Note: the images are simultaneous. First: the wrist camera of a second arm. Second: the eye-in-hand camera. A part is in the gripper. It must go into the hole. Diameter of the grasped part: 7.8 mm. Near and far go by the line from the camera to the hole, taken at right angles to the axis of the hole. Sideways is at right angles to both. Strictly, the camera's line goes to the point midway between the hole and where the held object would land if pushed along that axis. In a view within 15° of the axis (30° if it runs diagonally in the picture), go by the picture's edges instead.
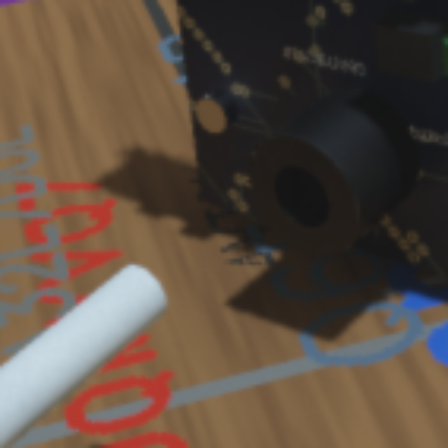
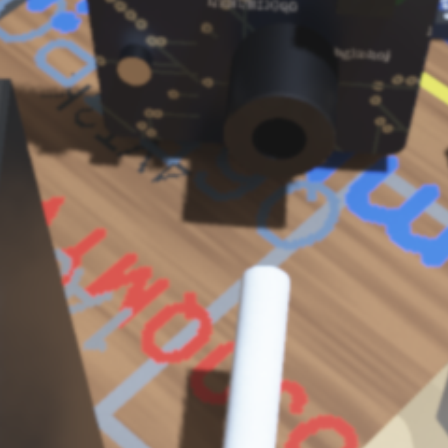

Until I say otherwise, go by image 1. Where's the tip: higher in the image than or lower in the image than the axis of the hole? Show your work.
Tip at (143, 292), hole at (301, 197)
Gap along the axis ≈ 33.5 mm
Pushed straight in, it lands at (297, 171)
Its miss has a component of 22.6 px toward the top of the picture
Scale that way ≈ 7.01 px/mm
Offset = 22.6 / 7.01 = 3.2 mm
=> higher

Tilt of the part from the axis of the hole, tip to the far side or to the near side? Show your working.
If it were straight, the part would be seen about 54° from end-on
It's seen about 56° from end-on
Its tail end leans 56 - 54 = 2° to the far side, so its tip points to the near side
=> near side

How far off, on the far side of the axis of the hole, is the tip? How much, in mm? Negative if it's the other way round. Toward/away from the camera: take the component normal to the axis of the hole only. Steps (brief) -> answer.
Image 1: tip at (143, 292), hole at (301, 197)
Image 2: tip at (265, 281), hole at (279, 139)
Let g be the gap along the axis, d the offset away from image 1's camera, and s the offset downward in image 1
s ≈ -3.2 mm
In image 1 it looks 23.1 mm out along the axis: 0.74 g + 0.67 d + 0.01 s = 23.1
In image 2 it looks -0.3 mm across the axis (right is positive): -0.74 d + 0.68 s = -0.3
Solving: g = 33.6 mm, d = -2.5 mm
=> -2.5

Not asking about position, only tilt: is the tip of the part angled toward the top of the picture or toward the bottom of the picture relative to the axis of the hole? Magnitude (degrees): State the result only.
1° up
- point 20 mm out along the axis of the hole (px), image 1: (215, 267)
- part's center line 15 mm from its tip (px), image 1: (60, 361)
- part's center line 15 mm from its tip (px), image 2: (257, 363)
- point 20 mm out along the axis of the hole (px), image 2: (271, 230)
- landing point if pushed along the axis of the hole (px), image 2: (278, 121)
